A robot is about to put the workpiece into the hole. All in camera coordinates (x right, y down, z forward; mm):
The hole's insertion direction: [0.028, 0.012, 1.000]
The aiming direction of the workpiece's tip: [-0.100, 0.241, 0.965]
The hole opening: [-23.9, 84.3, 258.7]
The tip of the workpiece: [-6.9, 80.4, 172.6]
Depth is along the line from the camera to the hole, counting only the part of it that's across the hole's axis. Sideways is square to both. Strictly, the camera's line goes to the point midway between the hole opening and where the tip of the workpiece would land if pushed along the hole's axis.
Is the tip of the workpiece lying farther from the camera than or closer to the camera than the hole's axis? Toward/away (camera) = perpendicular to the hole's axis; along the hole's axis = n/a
Closer
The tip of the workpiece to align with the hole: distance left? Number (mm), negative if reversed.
18.0
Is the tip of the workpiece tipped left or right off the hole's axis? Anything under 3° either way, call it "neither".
Left
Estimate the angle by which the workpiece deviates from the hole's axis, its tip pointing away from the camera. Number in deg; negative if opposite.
15
